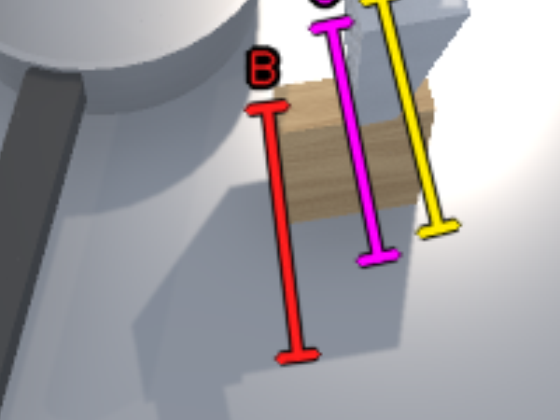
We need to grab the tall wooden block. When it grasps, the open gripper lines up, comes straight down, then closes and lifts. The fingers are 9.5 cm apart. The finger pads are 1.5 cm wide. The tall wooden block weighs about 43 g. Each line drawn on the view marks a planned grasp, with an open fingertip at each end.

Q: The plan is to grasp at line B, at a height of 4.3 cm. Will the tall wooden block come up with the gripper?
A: No.
